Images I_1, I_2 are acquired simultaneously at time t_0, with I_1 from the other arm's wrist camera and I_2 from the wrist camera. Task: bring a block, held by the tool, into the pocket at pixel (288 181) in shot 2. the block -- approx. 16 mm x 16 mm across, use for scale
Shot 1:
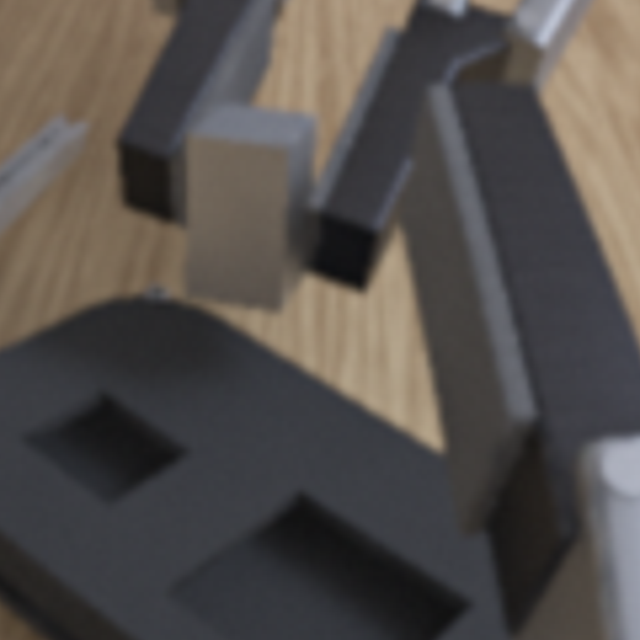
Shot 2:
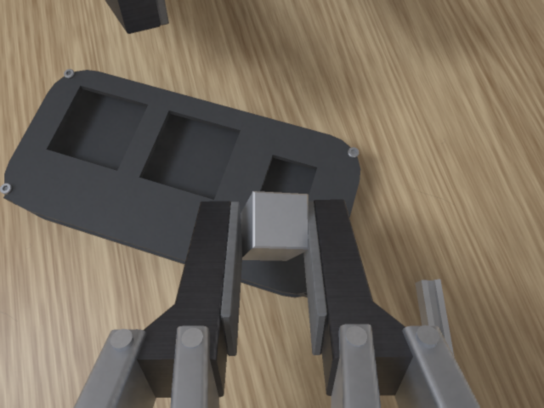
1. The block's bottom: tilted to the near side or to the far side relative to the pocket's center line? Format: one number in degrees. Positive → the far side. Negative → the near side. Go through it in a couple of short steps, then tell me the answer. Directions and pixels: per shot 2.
Bottom at (263, 237)
20 mm back along its center line: (275, 225)
If it were straight, that would be at (261, 220)
The difference has a component of 4.2 px to the near side
At about 3.25 px/mm, that's 4.2 / 3.25 = 1.3 mm
Its top leans asin(1.3 / 20) = 4° that way, so its bottom points to the far side
Answer: 4

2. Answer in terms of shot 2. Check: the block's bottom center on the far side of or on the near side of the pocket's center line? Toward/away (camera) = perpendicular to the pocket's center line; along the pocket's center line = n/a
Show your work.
Shot 2: bottom at (263, 237), pocket at (288, 181)
Shot 1: bottom at (248, 286), pocket at (105, 445)
Let g be the gap along the axis, d the offset away from shot 2's camera, and s the offset to the right in shot 2
s ≈ -8.8 mm
In shot 2 it looks -19.6 mm out along the axis: 0.37 g + 0.93 d + 0.07 s = -19.6
In shot 1 it looks 29.5 mm out along the axis: 0.76 g - 0.62 d + 0.21 s = 29.5
Solving: g = 18.6 mm, d = -27.8 mm
Answer: Near side

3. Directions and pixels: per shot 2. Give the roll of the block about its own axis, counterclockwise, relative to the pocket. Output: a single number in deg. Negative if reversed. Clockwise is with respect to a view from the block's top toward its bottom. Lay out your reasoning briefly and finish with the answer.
Across its bottom, its midline runs from (263, 215) to (263, 259)
Matched to the pocket, that would run from (270, 217) to (256, 257)
So it's rolled about 18° counterclockwise
Answer: 18

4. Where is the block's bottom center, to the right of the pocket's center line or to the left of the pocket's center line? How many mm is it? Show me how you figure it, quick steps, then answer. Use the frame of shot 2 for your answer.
Bottom at (263, 237), pocket at (288, 181)
Gap along the axis ≈ 18.6 mm
Pushed straight in, it lands at (264, 248)
Its miss has a component of 22.2 px left
Scale that way ≈ 2.53 px/mm
Offset = 22.2 / 2.53 = 8.8 mm
Answer: Left, 8.8 mm

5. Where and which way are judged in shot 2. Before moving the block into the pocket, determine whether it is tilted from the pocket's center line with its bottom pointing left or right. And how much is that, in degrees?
Left, 12 degrees

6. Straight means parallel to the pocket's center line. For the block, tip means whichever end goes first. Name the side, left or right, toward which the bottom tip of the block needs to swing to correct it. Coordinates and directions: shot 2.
right
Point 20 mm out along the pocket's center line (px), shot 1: (126, 343)
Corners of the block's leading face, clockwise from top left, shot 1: (220, 261), (305, 275), (278, 313), (188, 297)
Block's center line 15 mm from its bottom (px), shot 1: (251, 200)
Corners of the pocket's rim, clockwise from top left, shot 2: (272, 154), (317, 167), (304, 209), (258, 196)
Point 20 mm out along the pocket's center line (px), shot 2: (289, 160)
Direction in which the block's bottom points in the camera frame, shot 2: [-0.19, 0.24, 0.95]
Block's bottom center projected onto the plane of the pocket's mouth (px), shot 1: (225, 376)

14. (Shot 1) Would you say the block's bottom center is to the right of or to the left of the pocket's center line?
Right

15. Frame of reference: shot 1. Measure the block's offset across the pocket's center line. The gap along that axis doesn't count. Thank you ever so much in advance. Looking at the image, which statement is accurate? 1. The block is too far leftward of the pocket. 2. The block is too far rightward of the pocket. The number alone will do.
2

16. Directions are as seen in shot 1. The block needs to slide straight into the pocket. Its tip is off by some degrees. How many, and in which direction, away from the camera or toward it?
7 degrees, toward the camera.

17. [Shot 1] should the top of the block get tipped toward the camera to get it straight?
yes
